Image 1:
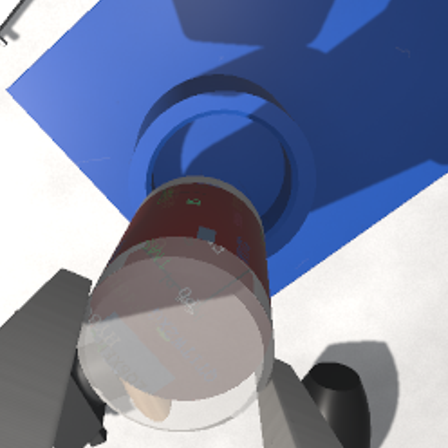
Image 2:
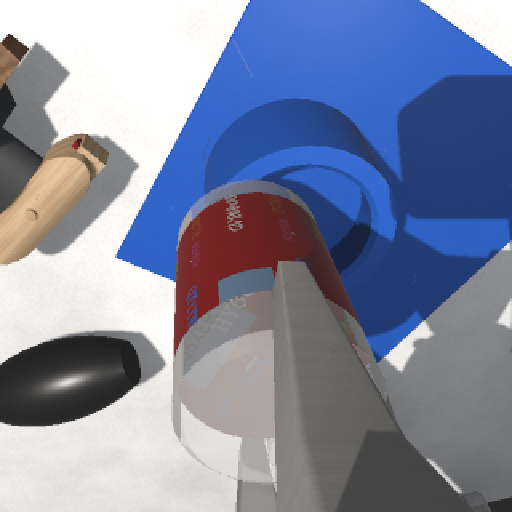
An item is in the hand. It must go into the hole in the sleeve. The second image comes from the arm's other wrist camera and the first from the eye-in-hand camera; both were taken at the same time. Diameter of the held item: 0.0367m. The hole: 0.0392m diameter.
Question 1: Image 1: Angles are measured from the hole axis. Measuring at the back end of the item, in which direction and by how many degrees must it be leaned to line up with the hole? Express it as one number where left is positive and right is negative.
-5.2°
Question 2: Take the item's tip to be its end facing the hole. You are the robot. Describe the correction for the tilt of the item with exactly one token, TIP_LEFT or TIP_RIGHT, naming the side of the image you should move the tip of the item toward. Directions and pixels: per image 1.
TIP_LEFT
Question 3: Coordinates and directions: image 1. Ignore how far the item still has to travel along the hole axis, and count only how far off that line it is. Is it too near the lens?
No
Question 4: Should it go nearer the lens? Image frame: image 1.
Yes
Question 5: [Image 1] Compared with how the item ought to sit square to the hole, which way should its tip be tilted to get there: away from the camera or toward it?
Toward it
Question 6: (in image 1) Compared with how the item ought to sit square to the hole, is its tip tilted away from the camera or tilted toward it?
Away from the camera
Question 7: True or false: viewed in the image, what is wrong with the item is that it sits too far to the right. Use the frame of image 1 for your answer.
False
